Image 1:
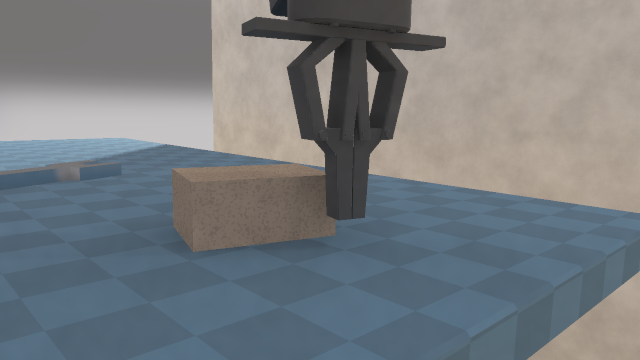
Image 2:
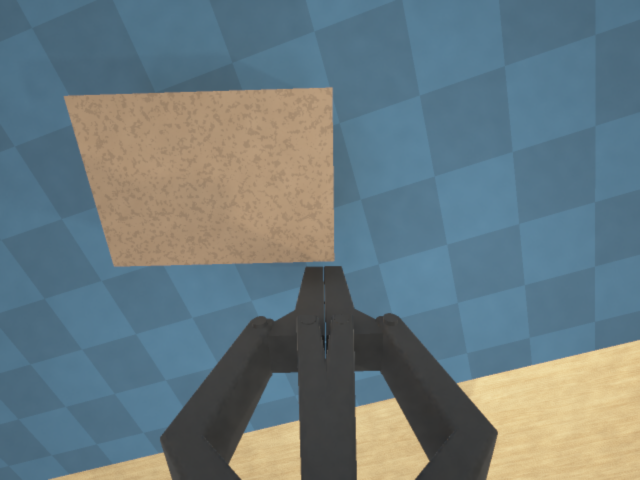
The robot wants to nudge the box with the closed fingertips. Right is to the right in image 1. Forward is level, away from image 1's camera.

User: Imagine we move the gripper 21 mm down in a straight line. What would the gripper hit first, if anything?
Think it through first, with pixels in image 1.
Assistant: Path of the gripper's tip: (345, 216) to (344, 253)
Height above the table: 16 mm to -5 mm
After 17 mm, a finger hits the table at (339, 242).
Answer: The table
